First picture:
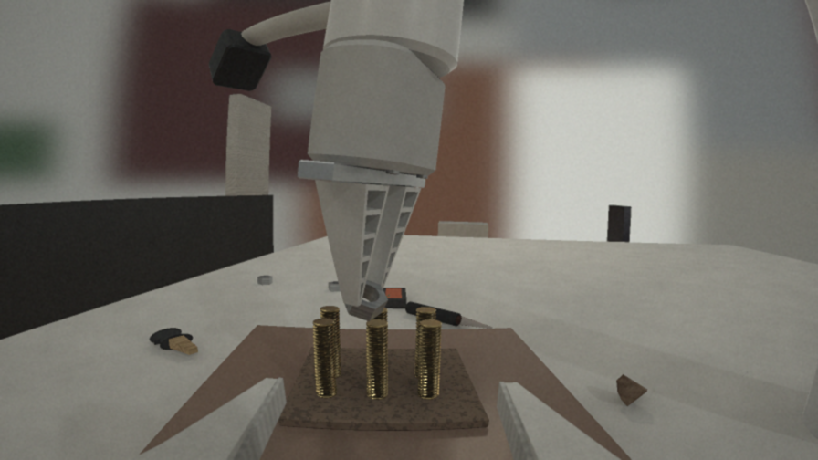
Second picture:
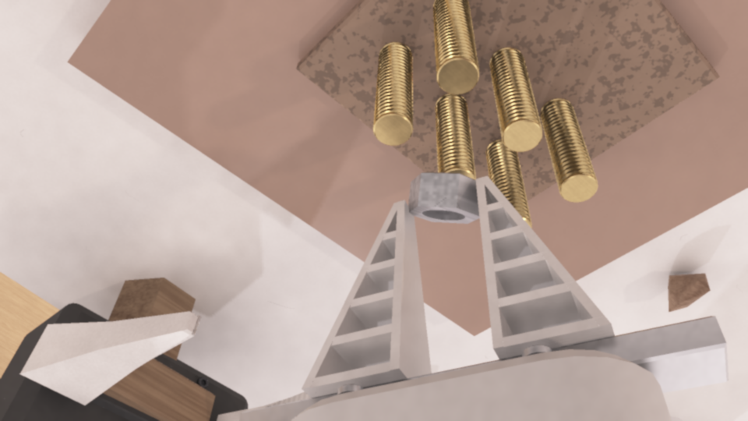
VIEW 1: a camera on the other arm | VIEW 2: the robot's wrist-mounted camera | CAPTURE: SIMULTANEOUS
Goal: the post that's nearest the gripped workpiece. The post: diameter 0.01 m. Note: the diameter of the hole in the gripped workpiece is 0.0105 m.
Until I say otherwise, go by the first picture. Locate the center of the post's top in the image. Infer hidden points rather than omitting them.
[377, 322]
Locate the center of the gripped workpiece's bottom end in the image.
[361, 305]
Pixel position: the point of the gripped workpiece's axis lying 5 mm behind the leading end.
[365, 298]
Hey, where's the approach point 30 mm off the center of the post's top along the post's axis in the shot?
[377, 254]
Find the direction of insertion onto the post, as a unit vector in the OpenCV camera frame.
[-0.02, 1.00, 0.08]
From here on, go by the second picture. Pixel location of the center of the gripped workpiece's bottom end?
[447, 181]
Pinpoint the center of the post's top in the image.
[457, 183]
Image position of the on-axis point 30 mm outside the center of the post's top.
[464, 268]
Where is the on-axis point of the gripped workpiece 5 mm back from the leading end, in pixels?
[445, 201]
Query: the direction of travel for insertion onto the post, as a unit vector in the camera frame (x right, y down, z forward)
[0.04, -0.68, 0.74]
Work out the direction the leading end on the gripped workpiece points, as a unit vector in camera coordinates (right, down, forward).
[0.12, -0.97, 0.22]
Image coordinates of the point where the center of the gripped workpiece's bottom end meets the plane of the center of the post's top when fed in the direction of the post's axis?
[445, 164]
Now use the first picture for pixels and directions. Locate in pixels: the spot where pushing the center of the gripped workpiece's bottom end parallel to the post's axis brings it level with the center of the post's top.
[361, 320]
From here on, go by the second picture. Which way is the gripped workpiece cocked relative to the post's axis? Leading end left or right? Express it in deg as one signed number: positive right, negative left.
+9
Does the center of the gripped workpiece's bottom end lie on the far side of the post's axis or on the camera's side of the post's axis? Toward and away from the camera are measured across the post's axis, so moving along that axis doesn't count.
Camera's side
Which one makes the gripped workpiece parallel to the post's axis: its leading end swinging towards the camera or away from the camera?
Away
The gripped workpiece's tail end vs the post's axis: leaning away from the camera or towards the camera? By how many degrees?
34° away
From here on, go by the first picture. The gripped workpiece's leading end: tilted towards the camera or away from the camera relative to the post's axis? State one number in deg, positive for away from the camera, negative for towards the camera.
+30
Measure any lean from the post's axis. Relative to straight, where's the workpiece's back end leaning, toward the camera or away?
It's leaning toward the camera.
